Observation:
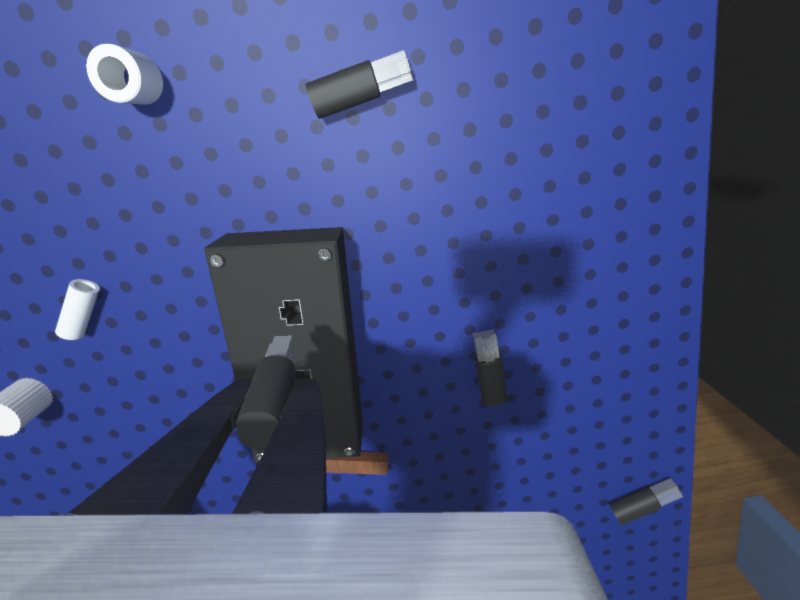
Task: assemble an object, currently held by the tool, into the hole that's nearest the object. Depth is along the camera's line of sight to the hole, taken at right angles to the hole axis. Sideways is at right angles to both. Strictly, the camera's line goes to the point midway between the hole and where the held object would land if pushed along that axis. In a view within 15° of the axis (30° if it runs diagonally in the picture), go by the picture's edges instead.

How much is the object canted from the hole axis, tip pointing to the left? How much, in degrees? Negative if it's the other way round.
4.3
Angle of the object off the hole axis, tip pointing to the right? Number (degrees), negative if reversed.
-4.3
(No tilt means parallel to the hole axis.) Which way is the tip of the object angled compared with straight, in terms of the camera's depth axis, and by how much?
Toward the camera, 3.2°
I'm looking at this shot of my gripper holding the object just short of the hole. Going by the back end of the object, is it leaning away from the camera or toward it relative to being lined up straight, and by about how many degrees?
Away from the camera, 3.2°
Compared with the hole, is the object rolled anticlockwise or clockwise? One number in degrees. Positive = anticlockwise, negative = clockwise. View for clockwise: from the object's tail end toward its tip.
-2.7
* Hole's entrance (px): [293, 312]
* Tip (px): [285, 348]
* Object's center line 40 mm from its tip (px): [261, 421]
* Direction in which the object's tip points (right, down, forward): [-0.07, -0.45, 0.89]
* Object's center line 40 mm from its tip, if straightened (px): [254, 412]
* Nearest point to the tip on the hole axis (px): [275, 347]
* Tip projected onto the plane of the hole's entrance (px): [301, 313]
